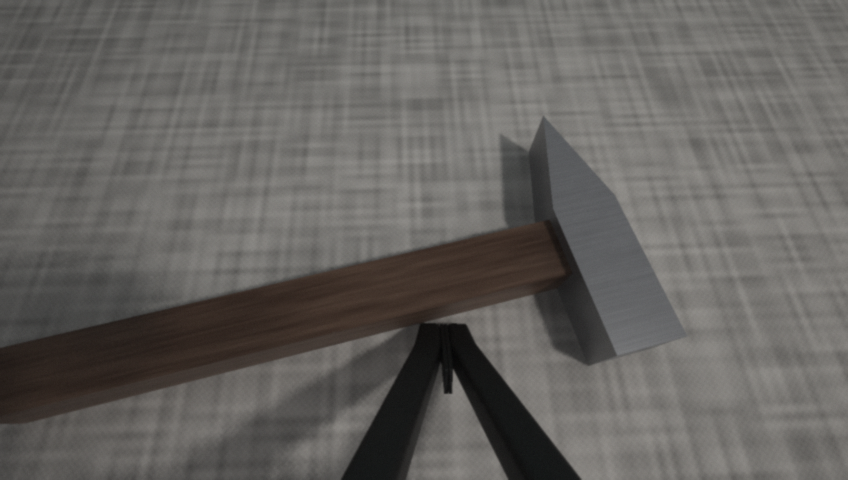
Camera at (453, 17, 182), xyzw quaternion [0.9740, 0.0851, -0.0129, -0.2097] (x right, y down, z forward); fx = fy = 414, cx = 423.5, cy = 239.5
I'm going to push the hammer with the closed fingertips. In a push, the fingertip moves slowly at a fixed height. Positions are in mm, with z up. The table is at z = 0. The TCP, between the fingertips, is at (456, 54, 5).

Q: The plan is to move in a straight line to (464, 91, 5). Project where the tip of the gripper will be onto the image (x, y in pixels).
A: (470, 257)

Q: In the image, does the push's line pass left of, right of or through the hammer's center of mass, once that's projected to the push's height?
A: Left of it

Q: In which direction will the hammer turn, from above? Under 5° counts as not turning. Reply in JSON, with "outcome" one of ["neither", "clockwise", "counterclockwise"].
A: {"outcome": "clockwise"}
